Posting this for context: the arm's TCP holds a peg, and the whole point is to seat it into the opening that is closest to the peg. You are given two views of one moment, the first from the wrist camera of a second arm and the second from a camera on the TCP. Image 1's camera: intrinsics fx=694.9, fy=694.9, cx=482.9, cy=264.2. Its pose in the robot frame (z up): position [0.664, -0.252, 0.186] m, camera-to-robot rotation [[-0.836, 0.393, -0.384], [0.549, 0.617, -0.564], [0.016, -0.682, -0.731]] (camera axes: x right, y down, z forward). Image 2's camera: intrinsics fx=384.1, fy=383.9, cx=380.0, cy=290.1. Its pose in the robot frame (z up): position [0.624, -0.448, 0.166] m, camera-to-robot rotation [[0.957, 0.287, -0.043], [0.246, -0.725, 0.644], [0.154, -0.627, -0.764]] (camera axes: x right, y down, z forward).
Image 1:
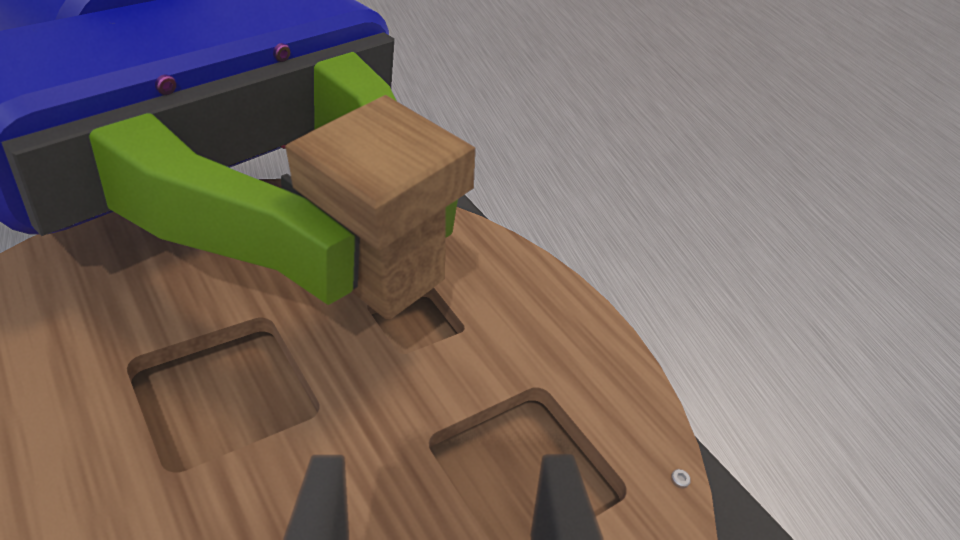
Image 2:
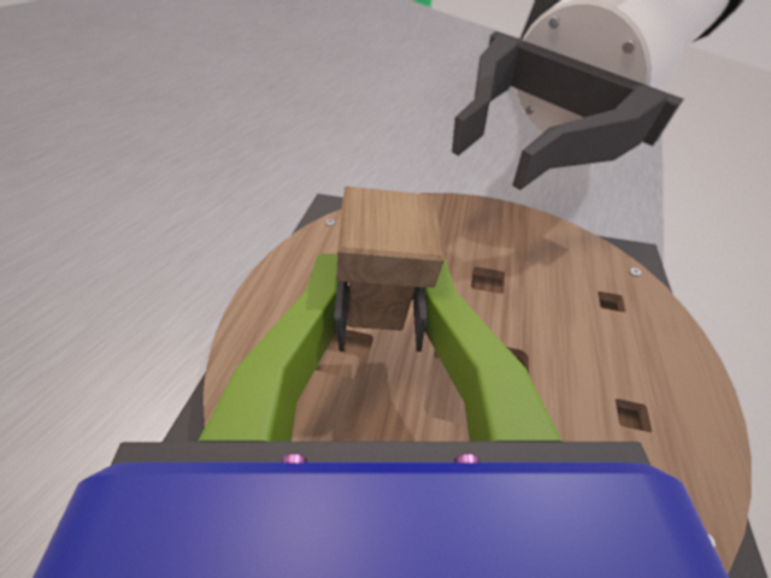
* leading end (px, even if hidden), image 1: [391, 278]
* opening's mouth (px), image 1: [415, 316]
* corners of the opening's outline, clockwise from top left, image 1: [363, 303], [429, 281], [467, 330], [400, 356]
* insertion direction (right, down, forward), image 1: [-0.15, 0.74, 0.66]
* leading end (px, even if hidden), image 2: [375, 307]
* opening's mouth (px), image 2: [342, 351]
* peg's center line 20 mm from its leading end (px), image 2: [382, 270]
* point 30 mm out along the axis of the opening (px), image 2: [335, 304]
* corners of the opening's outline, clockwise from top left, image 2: [325, 324], [375, 335], [360, 380], [306, 368]
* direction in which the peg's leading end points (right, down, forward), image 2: [-0.12, 0.63, 0.77]
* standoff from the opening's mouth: 26 mm
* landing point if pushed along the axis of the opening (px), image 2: [376, 346]
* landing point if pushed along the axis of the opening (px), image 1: [385, 345]
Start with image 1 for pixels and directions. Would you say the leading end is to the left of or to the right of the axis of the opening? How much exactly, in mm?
8 mm left
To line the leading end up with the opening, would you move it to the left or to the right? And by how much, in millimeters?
8 mm right
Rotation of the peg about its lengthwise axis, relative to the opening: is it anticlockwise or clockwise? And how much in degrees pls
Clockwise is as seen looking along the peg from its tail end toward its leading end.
14.2° anticlockwise
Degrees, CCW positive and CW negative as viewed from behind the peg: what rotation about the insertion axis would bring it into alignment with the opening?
-14.2°
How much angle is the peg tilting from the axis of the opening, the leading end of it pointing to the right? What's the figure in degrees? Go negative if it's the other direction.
6.1
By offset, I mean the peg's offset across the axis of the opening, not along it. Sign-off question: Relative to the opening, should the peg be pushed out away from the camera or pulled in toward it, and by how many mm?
Out away from the camera, 12 mm
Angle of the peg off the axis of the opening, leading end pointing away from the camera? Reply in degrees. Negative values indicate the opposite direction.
3.6
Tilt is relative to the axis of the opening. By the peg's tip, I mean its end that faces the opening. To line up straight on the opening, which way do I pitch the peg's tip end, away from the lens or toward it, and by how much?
Toward the lens, 3.6°
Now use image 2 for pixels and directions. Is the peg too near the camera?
No
